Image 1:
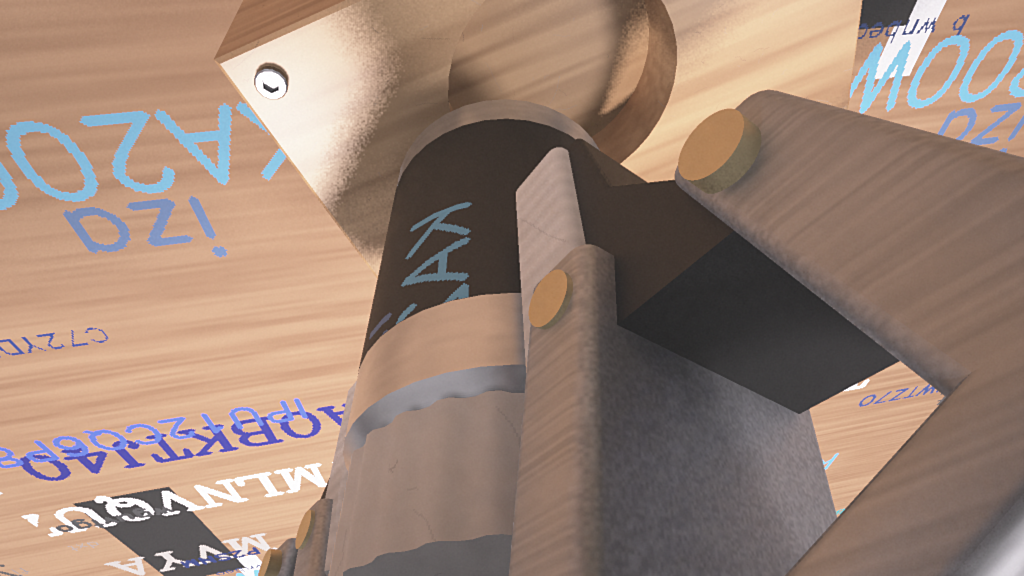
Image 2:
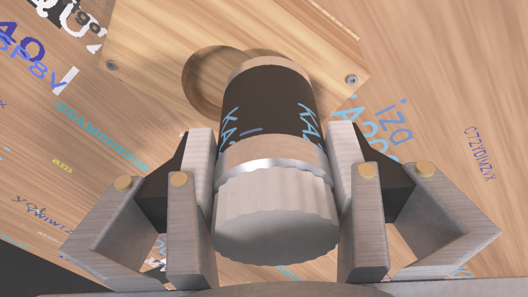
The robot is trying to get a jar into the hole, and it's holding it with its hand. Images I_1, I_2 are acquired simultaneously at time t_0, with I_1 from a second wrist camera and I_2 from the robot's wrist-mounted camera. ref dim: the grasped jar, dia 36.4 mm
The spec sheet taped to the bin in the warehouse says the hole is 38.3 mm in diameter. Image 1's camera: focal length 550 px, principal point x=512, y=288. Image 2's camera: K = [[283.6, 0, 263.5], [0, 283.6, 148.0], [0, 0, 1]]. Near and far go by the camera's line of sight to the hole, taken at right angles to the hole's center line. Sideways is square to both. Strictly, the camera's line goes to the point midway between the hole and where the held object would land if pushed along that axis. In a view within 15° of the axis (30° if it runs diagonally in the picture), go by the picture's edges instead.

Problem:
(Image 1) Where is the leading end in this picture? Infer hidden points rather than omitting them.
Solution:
x=503, y=191
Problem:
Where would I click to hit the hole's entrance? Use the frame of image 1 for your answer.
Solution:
x=564, y=89
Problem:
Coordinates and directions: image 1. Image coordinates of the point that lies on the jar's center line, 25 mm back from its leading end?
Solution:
x=507, y=293
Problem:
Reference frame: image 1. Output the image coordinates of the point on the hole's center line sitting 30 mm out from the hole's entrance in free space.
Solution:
x=627, y=191
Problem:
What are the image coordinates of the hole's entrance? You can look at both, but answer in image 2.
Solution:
x=224, y=88
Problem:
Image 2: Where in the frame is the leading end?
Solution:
x=267, y=92
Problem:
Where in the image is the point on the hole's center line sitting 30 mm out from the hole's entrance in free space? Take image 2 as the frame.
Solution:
x=208, y=129
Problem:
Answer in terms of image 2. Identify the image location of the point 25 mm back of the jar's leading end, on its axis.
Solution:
x=270, y=134
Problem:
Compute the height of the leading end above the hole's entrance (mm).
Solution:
3.8
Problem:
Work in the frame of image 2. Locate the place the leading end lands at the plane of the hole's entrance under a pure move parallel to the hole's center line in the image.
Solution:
x=268, y=88
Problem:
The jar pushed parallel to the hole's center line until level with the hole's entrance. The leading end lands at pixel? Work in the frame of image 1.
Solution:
x=500, y=180
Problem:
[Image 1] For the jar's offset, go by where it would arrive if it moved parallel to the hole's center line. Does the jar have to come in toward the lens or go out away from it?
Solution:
in
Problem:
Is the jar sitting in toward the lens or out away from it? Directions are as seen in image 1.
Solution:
out
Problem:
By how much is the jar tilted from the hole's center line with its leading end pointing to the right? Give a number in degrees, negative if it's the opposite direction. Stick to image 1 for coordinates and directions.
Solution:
+9.1
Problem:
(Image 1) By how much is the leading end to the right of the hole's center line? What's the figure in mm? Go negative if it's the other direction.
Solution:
-16.3
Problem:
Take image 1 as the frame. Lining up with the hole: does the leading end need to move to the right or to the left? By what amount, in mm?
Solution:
16.3 mm right
